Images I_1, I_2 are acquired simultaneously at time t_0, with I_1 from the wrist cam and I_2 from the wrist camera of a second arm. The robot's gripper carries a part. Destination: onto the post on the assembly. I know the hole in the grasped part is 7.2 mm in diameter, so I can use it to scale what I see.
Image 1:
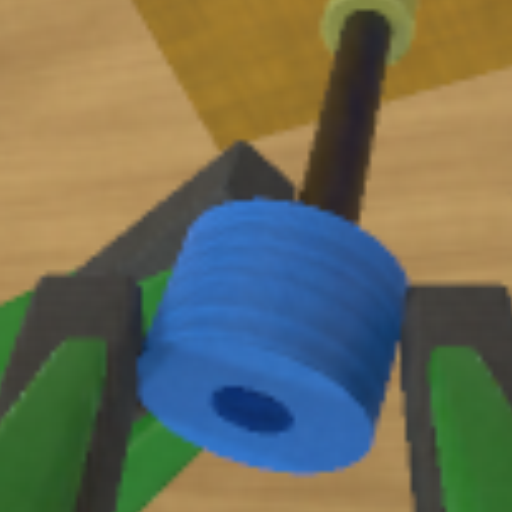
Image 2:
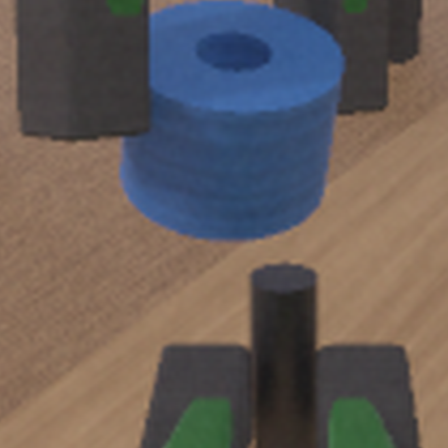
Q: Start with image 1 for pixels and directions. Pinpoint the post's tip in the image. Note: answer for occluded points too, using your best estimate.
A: (310, 293)
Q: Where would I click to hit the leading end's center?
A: (297, 272)
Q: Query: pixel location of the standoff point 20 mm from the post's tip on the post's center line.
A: (280, 433)
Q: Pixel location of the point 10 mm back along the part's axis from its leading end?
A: (267, 364)
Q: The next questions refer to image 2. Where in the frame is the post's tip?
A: (283, 277)
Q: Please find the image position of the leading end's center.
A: (223, 177)
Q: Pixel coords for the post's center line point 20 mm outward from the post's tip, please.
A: (282, 78)
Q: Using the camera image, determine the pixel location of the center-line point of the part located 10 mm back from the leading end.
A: (229, 94)
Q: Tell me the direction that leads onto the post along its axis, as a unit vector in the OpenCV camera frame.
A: [0.00, 0.93, 0.37]
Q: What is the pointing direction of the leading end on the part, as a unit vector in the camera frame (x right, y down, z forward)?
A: [-0.11, 0.77, 0.63]
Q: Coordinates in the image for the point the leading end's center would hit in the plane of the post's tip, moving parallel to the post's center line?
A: (225, 252)
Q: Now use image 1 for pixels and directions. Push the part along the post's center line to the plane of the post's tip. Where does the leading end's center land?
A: (309, 221)
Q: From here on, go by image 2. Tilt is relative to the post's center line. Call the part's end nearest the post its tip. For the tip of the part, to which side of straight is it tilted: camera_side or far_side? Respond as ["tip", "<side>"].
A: ["tip", "far_side"]
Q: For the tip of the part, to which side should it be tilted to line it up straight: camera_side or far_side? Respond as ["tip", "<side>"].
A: ["tip", "camera_side"]
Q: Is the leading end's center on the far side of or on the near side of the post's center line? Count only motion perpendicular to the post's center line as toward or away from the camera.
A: far side
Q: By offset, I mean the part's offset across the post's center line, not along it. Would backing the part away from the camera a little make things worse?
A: Yes
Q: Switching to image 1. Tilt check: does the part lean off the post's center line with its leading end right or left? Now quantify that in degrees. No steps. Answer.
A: right, 5 deg
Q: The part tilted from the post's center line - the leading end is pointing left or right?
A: right
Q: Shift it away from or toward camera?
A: Away
